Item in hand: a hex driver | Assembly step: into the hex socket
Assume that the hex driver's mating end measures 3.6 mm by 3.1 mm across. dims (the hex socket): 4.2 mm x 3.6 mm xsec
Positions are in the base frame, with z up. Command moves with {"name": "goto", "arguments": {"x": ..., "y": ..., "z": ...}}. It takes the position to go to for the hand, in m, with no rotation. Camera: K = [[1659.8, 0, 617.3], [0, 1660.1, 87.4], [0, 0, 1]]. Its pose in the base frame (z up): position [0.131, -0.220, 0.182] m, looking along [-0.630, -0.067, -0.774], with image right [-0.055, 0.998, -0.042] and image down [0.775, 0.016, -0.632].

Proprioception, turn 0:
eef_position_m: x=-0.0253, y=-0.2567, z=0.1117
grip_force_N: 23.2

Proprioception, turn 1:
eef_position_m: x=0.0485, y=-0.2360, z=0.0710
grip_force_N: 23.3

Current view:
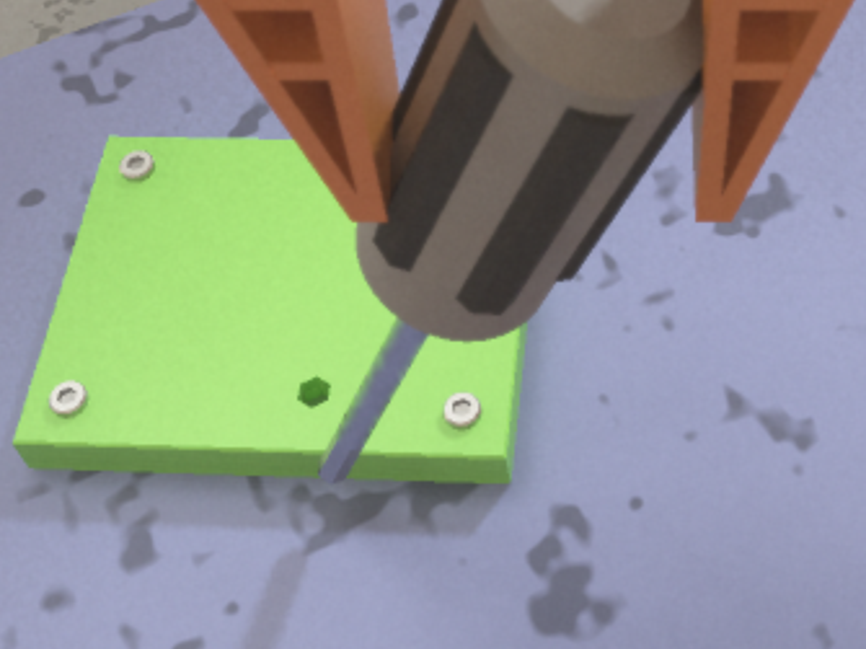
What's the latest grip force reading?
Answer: 23.3 N
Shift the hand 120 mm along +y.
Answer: {"name": "goto", "arguments": {"x": 0.0485, "y": -0.1160, "z": 0.0710}}
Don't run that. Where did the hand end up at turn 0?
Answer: x=-0.0253, y=-0.2567, z=0.1117
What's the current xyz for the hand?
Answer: x=0.0485, y=-0.2360, z=0.0710
